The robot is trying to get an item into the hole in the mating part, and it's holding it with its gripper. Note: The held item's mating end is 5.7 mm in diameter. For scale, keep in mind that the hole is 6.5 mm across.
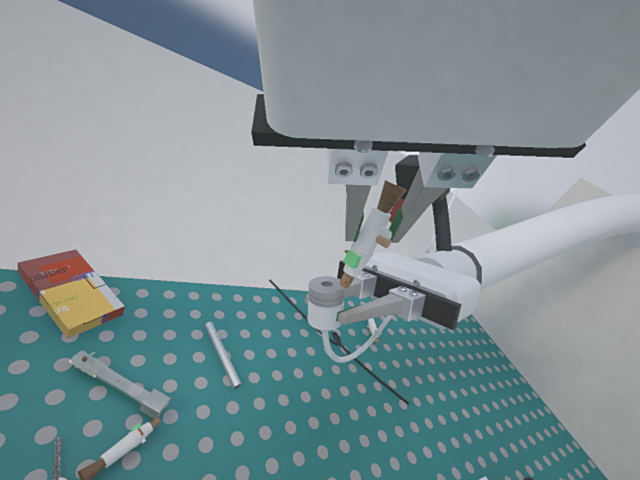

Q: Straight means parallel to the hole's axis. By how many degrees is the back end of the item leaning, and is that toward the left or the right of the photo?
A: 22°, toward the right.
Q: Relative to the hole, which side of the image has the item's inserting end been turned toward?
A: Left
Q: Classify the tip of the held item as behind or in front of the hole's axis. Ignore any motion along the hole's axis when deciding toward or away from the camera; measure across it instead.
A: in front
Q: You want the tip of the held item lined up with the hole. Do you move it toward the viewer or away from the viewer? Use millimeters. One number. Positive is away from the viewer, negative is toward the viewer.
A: 8.7
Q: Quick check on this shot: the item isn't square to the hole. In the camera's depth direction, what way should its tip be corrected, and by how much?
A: Away from the camera, 4°
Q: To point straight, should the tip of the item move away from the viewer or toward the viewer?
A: away
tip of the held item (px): [343, 285]
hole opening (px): [326, 283]
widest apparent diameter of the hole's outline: 12 px
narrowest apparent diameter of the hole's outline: 5 px
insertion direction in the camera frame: [-0.04, 0.95, 0.32]
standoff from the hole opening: 3.8 mm
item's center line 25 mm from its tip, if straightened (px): [346, 239]
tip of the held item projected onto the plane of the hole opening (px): [343, 292]
